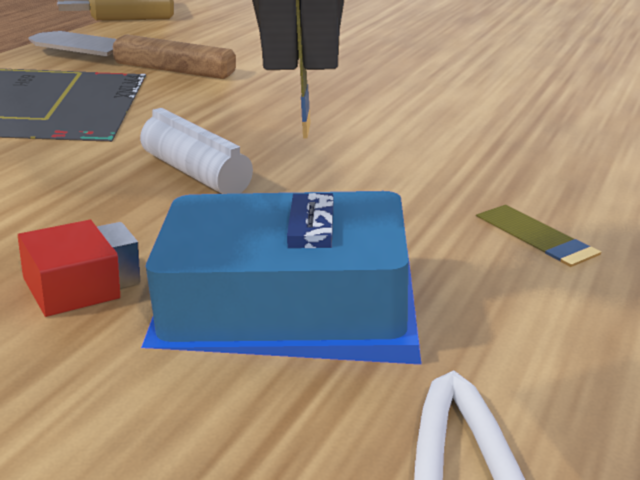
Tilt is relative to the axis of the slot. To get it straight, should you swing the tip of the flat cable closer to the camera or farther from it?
farther
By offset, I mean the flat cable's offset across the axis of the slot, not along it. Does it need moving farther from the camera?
Yes.
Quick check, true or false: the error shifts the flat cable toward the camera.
True
